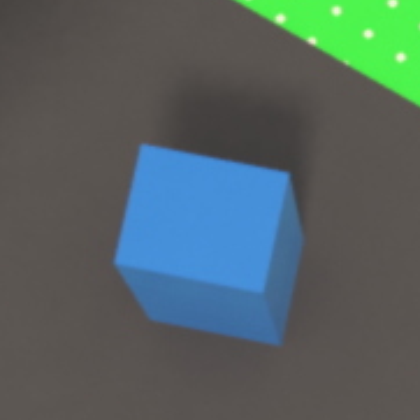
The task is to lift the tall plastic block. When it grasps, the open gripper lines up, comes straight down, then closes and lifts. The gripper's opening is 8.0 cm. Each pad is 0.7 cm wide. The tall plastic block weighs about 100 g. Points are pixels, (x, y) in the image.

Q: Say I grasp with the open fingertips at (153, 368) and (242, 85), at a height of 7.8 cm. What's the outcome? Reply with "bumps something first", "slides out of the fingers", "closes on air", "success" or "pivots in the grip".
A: success
